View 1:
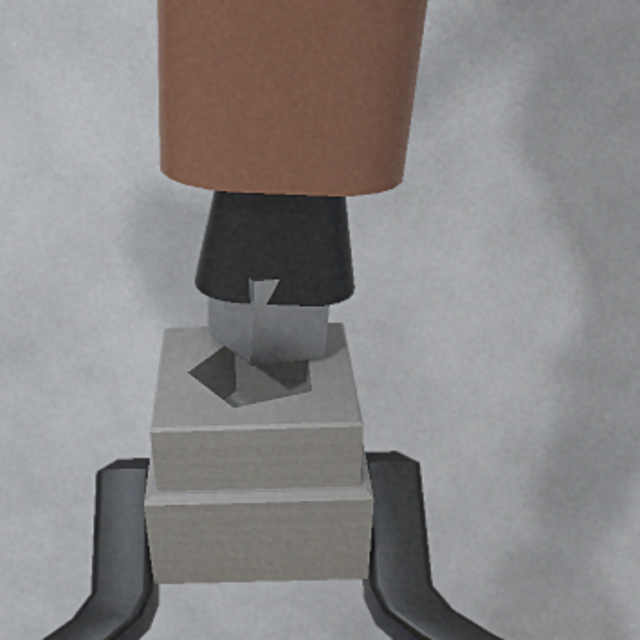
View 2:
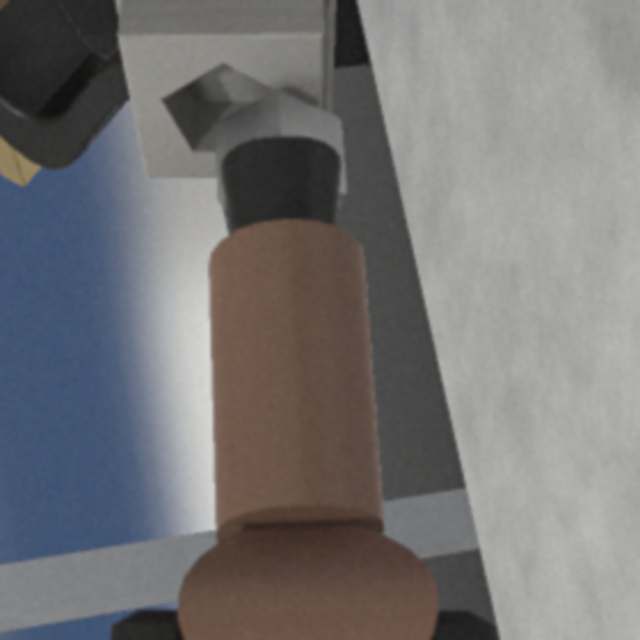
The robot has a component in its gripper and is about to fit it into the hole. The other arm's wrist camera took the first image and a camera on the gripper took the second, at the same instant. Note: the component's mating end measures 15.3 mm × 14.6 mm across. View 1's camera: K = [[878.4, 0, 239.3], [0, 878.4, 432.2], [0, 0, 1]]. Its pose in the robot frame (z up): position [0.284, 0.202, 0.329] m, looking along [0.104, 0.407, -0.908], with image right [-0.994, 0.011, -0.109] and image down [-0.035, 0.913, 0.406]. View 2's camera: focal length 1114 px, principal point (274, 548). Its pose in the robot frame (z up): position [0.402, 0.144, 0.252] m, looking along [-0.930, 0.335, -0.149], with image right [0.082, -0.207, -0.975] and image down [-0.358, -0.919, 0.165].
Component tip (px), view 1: (270, 338)
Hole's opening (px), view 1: (254, 370)
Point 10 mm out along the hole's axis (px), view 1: (252, 297)
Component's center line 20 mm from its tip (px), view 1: (280, 183)
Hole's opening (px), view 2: (227, 114)
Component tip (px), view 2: (277, 131)
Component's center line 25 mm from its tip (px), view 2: (287, 312)
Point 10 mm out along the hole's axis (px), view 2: (225, 181)
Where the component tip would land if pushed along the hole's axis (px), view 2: (278, 126)
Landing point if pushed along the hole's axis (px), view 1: (271, 344)

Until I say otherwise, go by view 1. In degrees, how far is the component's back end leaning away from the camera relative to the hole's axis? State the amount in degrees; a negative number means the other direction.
3

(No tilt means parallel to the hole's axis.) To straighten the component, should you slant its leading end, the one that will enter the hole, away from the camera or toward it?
away

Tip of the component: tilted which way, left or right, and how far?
4° to the left

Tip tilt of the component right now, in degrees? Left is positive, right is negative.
+4°

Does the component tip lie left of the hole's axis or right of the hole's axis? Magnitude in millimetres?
2.1 mm right

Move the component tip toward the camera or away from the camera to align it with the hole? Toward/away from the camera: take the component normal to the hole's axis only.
Toward

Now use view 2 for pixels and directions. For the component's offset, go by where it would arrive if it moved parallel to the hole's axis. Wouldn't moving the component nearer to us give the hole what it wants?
Yes

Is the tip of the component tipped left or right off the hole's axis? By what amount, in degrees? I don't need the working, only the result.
3° left

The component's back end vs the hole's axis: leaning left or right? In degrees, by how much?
3° right
